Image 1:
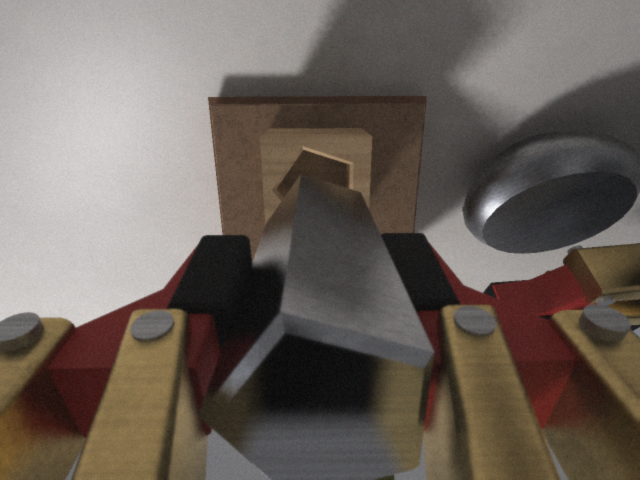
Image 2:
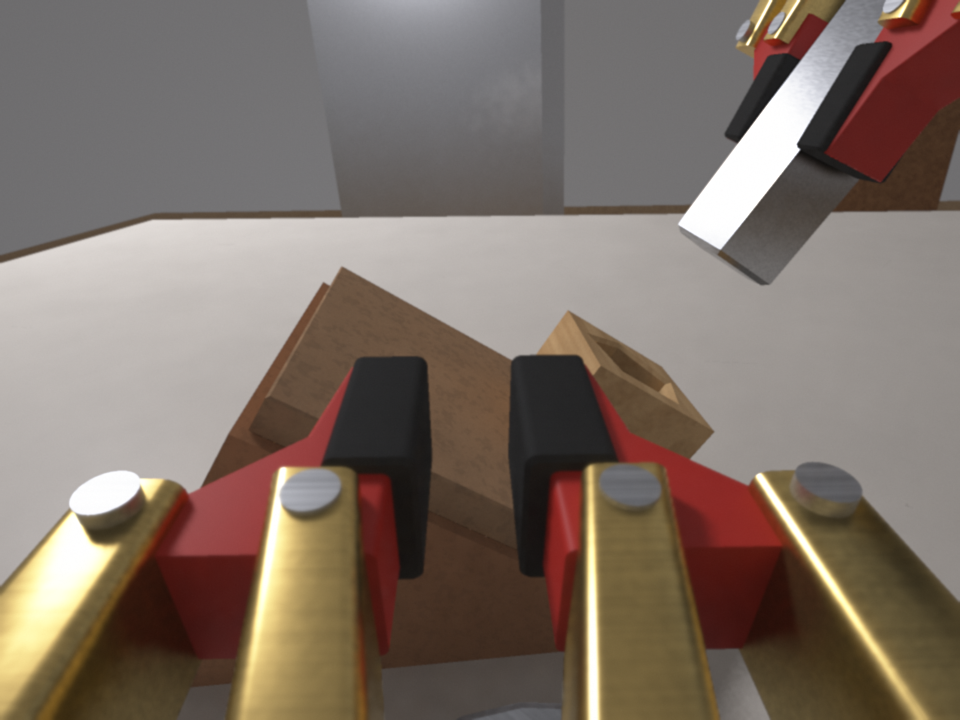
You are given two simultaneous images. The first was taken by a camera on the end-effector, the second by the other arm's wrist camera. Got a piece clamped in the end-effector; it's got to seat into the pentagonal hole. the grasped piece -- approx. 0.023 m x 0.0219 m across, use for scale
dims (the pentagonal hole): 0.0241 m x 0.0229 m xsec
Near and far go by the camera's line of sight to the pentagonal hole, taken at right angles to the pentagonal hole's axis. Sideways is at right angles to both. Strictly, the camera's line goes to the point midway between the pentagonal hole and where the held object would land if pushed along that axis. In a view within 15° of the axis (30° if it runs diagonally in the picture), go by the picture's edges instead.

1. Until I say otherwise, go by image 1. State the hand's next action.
It's lined up and straight, so guide it straight in.
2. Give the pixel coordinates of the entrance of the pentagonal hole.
(316,189)
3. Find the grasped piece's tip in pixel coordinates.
(318,220)
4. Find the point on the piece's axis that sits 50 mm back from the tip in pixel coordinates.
(322,360)
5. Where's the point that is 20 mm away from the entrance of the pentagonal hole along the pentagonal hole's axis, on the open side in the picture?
(317,208)
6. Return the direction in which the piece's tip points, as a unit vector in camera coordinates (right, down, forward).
[-0.02, -0.37, 0.93]
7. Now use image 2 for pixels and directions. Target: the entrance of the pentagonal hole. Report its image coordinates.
(635,366)
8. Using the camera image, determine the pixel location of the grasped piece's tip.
(720,259)
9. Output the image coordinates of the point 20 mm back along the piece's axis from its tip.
(784,179)
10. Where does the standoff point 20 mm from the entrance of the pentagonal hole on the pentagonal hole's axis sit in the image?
(690,297)
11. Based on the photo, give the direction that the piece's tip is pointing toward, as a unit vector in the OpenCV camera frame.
[-0.53, 0.78, 0.33]
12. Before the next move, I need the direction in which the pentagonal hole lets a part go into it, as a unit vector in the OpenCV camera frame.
[-0.53, 0.78, 0.34]
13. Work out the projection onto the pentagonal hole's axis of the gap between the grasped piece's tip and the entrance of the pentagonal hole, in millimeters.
30.2 mm
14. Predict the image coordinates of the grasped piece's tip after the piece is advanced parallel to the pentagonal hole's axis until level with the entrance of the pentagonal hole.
(635,366)
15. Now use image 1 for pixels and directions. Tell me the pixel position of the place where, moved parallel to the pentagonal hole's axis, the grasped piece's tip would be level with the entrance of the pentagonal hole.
(316,189)
